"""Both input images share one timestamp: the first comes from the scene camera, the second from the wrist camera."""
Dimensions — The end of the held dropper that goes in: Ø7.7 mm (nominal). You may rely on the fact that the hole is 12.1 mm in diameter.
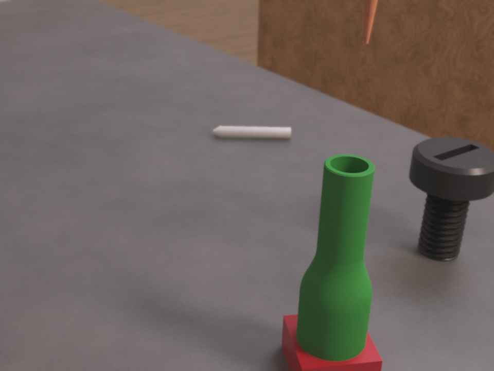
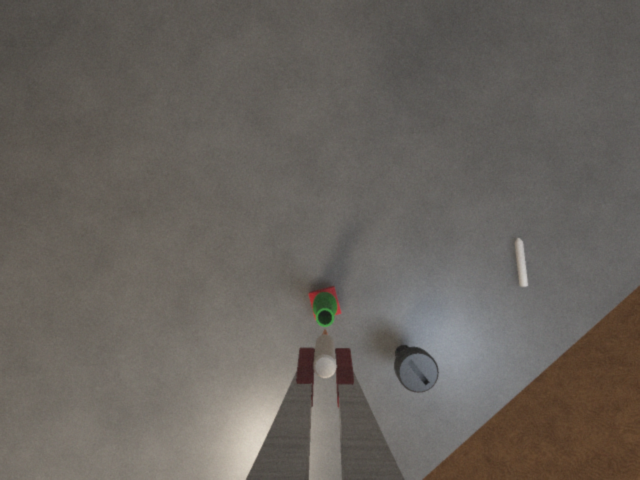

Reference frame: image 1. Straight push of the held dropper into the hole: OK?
Yes. It's lined up and straight, so push it straight in.
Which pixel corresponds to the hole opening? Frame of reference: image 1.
[349, 164]
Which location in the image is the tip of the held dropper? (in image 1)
[365, 42]
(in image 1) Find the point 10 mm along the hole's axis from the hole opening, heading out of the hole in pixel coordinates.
[352, 135]
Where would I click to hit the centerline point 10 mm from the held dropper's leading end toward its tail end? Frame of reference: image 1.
[369, 7]
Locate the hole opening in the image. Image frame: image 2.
[324, 317]
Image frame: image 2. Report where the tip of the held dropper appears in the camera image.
[325, 330]
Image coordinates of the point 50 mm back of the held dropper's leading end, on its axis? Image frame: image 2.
[324, 353]
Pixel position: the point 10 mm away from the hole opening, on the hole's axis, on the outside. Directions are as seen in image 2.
[324, 320]
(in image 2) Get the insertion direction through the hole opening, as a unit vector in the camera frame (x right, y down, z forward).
[0.04, 0.05, 1.00]
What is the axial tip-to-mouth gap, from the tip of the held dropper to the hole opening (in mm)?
38.5 mm
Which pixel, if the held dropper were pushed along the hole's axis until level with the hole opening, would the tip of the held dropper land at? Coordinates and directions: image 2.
[325, 318]
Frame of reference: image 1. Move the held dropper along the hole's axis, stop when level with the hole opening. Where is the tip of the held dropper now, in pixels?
[352, 164]
